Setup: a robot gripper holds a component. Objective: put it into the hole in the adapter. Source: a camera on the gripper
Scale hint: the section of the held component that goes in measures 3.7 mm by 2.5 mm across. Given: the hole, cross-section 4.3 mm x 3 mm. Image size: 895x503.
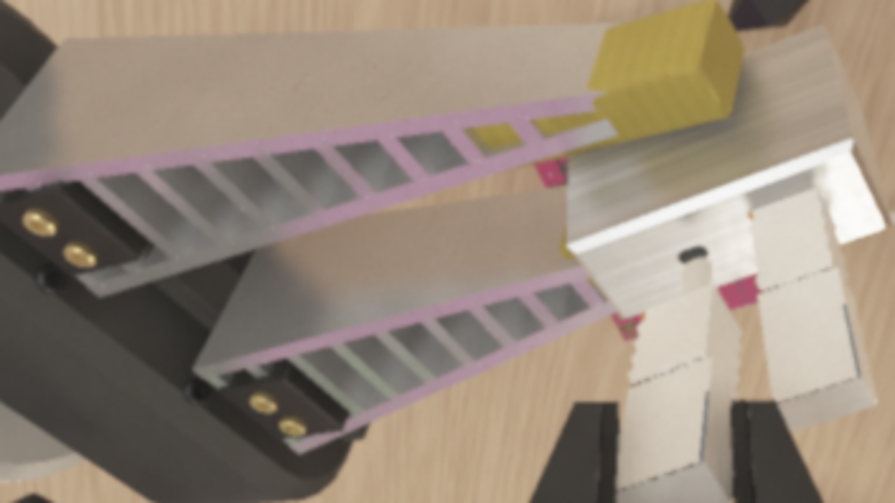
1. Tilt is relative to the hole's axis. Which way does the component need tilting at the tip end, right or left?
Left
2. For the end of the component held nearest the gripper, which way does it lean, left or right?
left
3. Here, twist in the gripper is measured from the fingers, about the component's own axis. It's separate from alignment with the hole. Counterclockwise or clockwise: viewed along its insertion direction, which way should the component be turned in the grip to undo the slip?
It should be turned clockwise in the grip.
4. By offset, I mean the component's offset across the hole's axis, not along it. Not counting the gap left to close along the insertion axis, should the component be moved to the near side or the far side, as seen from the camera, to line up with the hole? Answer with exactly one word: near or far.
far
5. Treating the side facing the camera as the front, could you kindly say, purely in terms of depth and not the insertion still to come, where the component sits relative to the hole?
In front of it
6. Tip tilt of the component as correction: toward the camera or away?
As correction, the tip should be tilted 15° toward the camera.
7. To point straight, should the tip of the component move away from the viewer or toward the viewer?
toward
